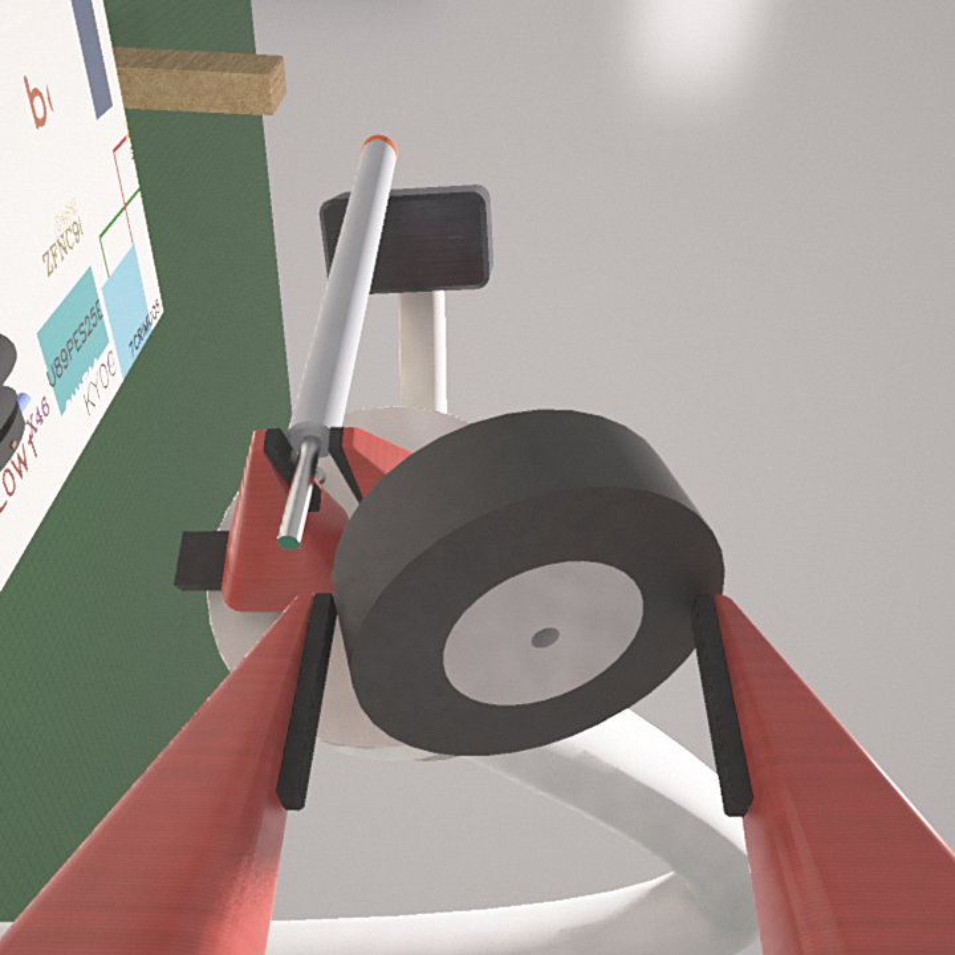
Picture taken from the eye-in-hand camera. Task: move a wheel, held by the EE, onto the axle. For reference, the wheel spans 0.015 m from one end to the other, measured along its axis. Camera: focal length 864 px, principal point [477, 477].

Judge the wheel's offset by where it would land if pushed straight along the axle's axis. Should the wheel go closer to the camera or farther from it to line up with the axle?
Farther
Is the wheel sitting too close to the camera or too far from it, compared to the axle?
Too close
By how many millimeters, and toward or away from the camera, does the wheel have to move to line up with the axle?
12.9 mm away from the camera.
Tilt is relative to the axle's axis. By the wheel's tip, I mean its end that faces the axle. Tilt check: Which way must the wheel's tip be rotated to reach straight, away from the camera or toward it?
The tip must be rotated 9° toward the camera.
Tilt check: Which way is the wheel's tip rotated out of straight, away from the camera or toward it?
The tip is rotated 9° away from the camera.
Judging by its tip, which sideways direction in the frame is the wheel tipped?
Left
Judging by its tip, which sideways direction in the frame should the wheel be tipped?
Right
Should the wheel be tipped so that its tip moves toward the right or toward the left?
Its tip should move toward the right.
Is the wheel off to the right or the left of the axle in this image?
The right
